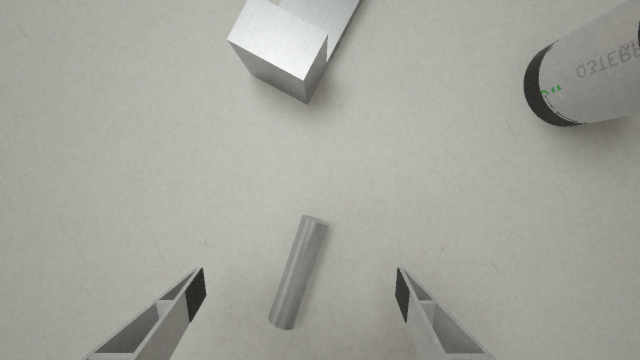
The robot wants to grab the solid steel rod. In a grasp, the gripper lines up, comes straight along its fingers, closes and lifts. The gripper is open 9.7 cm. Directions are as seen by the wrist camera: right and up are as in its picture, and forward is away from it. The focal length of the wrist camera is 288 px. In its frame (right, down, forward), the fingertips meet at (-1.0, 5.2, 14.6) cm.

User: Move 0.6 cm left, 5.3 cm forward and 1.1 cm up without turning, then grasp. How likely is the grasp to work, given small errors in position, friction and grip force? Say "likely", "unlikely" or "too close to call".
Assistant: too close to call

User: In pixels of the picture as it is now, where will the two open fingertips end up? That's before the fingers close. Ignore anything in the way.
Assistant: (227, 238) and (367, 239)
